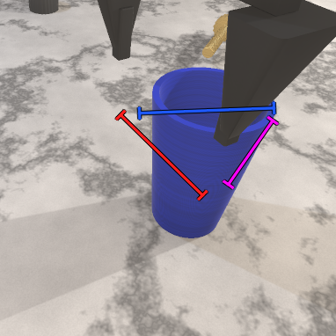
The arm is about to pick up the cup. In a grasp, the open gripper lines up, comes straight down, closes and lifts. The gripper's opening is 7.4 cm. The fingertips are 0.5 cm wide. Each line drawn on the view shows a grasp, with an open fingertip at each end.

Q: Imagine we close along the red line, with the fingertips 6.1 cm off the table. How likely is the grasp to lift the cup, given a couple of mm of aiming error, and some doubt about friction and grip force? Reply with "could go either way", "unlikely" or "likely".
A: unlikely
